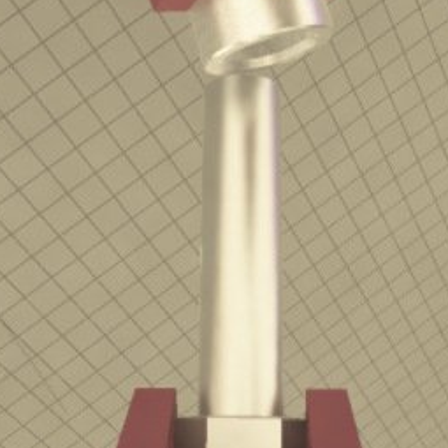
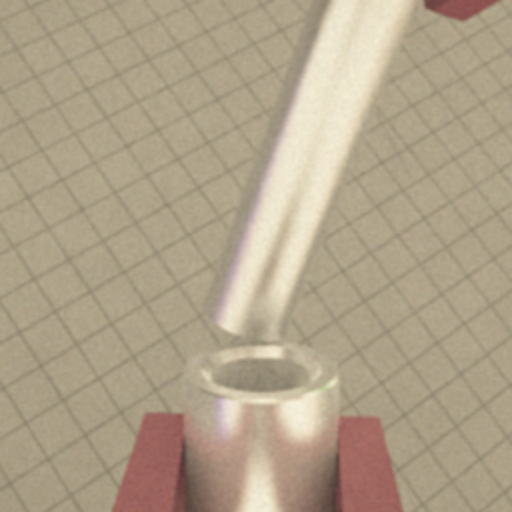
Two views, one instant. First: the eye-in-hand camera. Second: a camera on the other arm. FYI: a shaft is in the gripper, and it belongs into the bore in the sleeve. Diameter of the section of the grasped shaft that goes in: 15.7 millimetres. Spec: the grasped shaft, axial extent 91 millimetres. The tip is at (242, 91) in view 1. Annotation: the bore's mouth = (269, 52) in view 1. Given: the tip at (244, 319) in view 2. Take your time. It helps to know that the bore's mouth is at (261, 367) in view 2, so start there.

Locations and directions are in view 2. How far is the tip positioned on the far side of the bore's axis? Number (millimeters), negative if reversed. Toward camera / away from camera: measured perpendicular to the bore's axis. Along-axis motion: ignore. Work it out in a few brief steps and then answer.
View 2: tip at (244, 319), bore at (261, 367)
View 1: tip at (242, 91), bore at (269, 52)
Let g be the gap along the axis, d the offset away from view 2's camera, and s the offset to the right in view 2
s ≈ -2.9 mm
In view 2 it looks 8.5 mm out along the axis: 0.92 g + 0.38 d = 8.5
In view 1 it looks -7.2 mm across the axis (right is positive): -0.62 d - 0.79 s = -7.2
Solving: g = 2.9 mm, d = 15.3 mm
Answer: +15.3
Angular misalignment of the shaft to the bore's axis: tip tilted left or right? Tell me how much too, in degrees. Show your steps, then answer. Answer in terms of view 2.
Tip at (244, 319)
50 mm back along its center line: (348, 44)
If it were straight, that would be at (243, 24)
The difference has a component of 104.1 px right
At about 6.27 px/mm, that's 104.1 / 6.27 = 16.6 mm
Its rear end leans asin(16.6 / 50) = 19° that way, so its tip points left
Answer: 19 degrees left
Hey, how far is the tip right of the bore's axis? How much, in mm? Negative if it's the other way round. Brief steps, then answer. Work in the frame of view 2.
Tip at (244, 319), bore at (261, 367)
Gap along the axis ≈ 2.8 mm
Pushed straight in, it lands at (244, 333)
Its miss has a component of 17.0 px left
Scale that way ≈ 5.93 px/mm
Offset = 17.0 / 5.93 = 2.9 mm
Answer: -2.9
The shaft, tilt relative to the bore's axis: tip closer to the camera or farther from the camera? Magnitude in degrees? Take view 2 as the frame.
3 degrees farther
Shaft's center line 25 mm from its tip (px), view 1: (241, 210)
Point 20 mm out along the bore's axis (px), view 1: (296, 157)
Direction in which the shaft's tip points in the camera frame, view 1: [0.01, -0.96, 0.26]
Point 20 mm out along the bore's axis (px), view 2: (261, 246)
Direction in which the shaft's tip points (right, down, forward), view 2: [-0.33, 0.89, 0.32]
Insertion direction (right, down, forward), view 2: [0.00, 0.96, 0.28]
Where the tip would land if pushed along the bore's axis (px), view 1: (238, 78)
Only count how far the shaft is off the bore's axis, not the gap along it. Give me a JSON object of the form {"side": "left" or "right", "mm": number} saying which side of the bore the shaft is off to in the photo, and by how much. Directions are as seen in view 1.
{"side": "left", "mm": 6.9}
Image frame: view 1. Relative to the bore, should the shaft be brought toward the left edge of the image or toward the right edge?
It should be brought toward the right edge.
